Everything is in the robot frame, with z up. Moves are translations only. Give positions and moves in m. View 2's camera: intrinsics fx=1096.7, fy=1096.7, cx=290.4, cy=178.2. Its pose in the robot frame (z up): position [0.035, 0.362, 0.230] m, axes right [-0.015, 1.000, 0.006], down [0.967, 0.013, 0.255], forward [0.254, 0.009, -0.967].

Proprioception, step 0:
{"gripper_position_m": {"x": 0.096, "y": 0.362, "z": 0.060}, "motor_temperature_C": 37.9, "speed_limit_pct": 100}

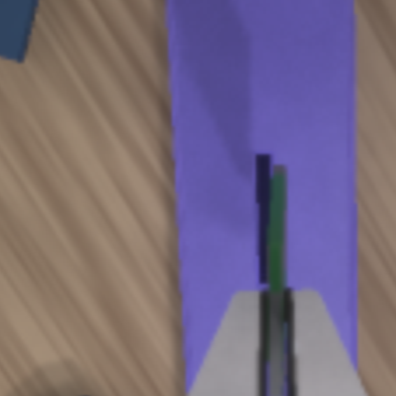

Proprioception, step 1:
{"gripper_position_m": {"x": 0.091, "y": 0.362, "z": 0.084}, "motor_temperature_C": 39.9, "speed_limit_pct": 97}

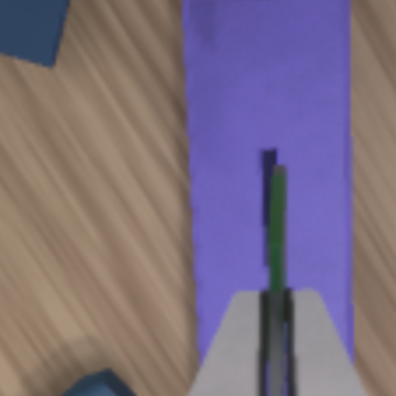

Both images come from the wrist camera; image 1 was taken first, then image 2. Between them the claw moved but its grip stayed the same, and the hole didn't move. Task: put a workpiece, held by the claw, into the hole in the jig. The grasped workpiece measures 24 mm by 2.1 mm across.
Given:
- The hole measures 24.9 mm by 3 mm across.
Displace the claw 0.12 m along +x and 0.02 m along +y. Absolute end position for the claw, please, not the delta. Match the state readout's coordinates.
{"x": 0.211, "y": 0.382, "z": 0.084}
